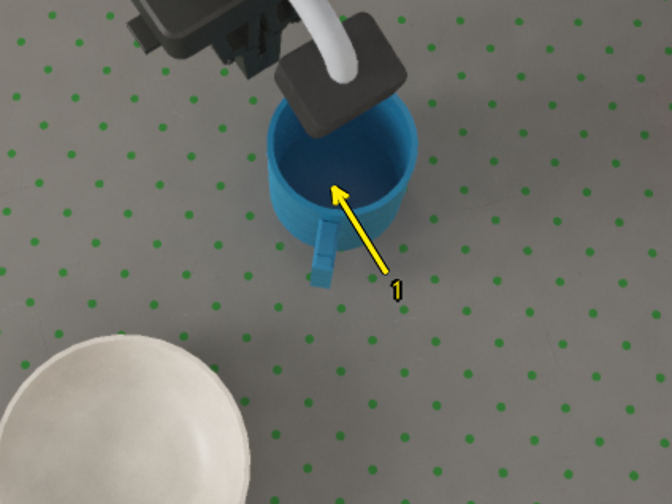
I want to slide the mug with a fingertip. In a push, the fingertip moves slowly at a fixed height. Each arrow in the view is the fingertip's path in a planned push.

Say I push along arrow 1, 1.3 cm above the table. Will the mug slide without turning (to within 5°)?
Yes
